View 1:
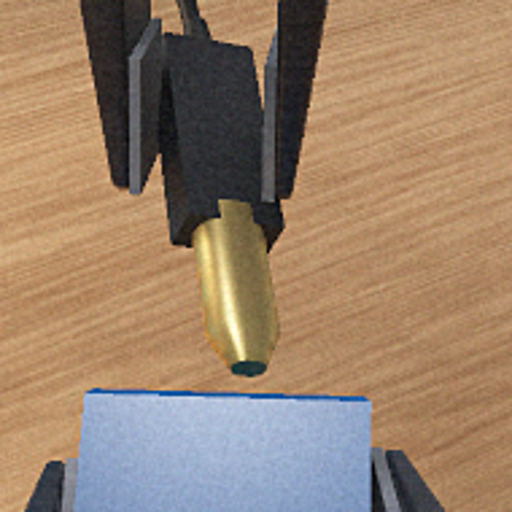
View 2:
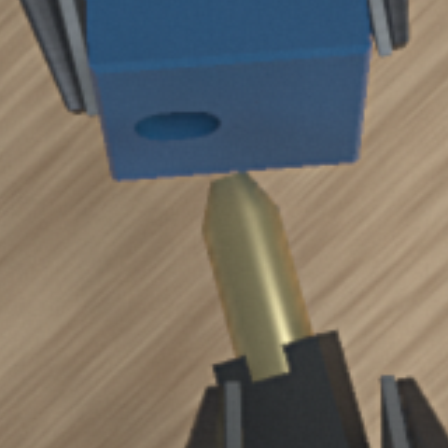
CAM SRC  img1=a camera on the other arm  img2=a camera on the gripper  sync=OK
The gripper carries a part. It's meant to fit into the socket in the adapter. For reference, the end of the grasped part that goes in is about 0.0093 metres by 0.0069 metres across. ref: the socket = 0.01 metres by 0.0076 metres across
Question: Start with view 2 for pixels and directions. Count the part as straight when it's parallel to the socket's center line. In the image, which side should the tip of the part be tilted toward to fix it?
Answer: Right
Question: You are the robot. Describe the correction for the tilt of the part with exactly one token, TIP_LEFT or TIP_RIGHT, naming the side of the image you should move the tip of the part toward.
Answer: TIP_RIGHT
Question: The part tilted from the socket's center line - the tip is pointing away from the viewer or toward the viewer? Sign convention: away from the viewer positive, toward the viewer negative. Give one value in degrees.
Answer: -16
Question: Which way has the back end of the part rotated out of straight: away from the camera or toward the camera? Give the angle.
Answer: Away from the camera, 16°
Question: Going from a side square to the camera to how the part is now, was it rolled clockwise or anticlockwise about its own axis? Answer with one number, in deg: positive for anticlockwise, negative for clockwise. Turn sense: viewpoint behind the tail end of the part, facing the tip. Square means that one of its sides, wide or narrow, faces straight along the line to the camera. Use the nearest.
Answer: 23
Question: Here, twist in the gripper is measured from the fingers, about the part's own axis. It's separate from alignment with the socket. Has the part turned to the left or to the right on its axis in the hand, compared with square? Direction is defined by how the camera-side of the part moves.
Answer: Left
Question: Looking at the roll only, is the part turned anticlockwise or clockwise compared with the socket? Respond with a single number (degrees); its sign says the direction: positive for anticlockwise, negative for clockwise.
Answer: 26
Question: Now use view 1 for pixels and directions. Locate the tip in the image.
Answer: (248, 368)
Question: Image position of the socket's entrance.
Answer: (293, 428)
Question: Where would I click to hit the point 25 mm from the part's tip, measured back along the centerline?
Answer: (222, 202)
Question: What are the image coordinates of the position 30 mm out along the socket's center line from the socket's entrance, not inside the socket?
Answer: (300, 188)
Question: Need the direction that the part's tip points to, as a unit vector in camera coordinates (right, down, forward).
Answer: [0.12, 0.73, -0.67]
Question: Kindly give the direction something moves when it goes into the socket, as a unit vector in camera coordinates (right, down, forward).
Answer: [-0.05, 0.90, -0.44]
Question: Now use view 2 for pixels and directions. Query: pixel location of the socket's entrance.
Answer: (177, 126)
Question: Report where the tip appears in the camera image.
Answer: (228, 177)
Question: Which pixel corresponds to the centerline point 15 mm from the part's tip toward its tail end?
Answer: (263, 306)
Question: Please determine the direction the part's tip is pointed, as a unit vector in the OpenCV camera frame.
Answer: [-0.27, -0.93, 0.23]
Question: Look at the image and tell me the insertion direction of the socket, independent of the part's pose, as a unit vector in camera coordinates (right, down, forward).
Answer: [-0.09, -0.86, 0.50]
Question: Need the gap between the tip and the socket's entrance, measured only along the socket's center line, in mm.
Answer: 7
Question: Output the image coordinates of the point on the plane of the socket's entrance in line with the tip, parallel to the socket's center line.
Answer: (224, 122)
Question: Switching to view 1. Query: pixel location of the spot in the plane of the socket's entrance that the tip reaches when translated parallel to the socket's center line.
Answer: (246, 427)
